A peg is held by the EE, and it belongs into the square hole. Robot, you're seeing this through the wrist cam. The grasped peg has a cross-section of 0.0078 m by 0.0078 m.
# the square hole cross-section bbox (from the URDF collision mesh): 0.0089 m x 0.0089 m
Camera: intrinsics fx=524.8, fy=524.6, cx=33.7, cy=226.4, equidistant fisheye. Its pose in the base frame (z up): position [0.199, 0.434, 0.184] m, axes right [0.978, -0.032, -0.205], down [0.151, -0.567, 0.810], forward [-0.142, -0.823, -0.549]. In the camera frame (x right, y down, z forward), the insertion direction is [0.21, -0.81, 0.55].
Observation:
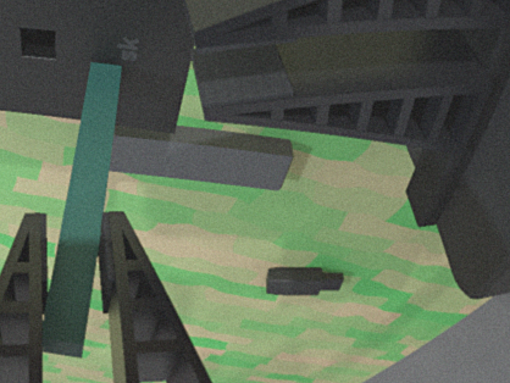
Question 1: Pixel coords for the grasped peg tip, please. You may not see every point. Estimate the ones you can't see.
(105, 75)
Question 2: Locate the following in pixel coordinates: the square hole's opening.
(38, 44)
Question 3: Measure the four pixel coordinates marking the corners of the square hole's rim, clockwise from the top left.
(20, 28), (55, 31), (55, 59), (21, 56)
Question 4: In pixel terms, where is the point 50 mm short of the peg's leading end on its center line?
(79, 240)
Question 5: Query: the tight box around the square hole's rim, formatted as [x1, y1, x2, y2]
[20, 28, 55, 59]
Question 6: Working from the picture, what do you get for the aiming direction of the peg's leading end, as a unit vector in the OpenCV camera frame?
[0.18, -0.83, 0.52]
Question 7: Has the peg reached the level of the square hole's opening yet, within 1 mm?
Yes
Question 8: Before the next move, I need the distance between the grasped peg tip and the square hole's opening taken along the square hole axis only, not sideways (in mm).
0 mm
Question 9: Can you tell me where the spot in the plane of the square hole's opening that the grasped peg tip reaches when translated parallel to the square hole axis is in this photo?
(105, 74)
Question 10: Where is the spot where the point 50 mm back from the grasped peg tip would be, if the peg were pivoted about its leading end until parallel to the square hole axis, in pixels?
(75, 234)
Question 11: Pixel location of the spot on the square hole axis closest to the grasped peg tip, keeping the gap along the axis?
(38, 44)
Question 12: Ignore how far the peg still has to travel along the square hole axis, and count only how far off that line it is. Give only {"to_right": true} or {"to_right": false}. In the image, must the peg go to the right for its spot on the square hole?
{"to_right": false}
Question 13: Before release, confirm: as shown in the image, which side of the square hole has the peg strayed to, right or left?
Right
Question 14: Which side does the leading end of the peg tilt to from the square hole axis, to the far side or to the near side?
Near side
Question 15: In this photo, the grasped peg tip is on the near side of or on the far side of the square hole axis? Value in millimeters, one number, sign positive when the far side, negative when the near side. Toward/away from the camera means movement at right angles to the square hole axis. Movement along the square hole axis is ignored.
4
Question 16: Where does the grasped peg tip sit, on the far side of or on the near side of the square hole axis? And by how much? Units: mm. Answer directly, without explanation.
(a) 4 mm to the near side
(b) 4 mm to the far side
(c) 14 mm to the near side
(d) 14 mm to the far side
b
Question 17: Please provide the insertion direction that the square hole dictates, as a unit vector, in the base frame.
[0.00, 0.00, -1.00]
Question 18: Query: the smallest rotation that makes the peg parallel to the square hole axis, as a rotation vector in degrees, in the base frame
[-2, -1, 0]
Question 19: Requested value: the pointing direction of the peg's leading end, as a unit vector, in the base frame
[-0.02, 0.04, -1.00]
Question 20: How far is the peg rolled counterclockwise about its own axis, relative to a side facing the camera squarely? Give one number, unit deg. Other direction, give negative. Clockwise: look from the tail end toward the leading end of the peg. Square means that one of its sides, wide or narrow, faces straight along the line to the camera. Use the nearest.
3
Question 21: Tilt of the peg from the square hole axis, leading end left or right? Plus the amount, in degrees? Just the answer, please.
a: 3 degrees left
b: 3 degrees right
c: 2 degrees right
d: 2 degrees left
d
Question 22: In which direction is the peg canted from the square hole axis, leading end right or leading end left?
Left
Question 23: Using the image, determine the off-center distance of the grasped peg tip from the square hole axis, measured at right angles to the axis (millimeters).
19 mm
